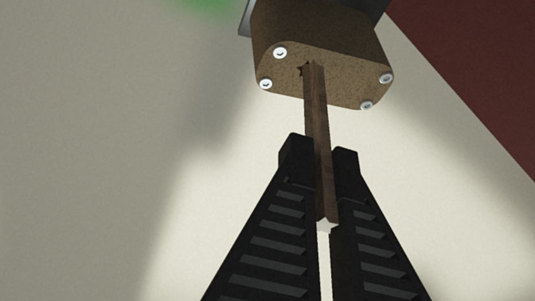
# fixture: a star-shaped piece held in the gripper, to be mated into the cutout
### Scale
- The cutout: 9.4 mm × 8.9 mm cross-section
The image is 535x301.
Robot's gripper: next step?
Swing the star-shaped piece's tail end 6° to the right and 4° away from the viewer, pivoting on its tip. Shift the star-shaped piece 2.4 mm to the left and 2.8 mm away from the viewer. Then guide it straight in.
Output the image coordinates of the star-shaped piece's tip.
(312, 68)
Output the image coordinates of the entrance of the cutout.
(306, 69)
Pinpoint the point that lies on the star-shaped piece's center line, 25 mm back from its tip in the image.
(314, 108)
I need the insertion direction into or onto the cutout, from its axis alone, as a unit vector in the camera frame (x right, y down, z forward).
[-0.08, -0.75, 0.66]
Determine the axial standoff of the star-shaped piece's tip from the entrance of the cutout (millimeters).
3.6
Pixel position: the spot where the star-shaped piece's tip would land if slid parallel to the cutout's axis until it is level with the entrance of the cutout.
(311, 63)
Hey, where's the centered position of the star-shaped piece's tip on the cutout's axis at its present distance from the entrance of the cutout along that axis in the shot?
(307, 75)
